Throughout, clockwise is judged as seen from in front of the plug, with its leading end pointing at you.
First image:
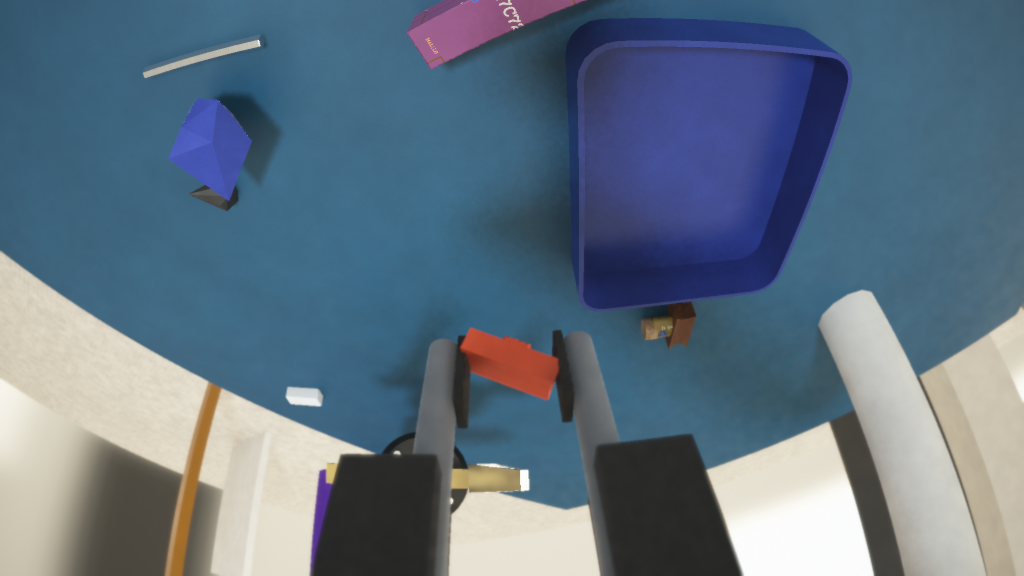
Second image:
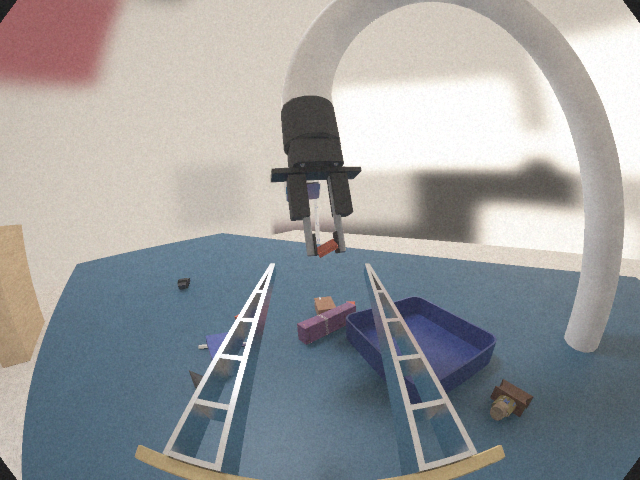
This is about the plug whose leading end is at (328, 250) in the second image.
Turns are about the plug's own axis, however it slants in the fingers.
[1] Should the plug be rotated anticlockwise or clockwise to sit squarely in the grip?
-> clockwise

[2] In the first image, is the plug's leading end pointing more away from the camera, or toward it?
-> away

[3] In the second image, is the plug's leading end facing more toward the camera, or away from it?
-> toward

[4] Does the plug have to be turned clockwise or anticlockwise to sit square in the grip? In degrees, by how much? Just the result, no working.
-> 24.9° clockwise
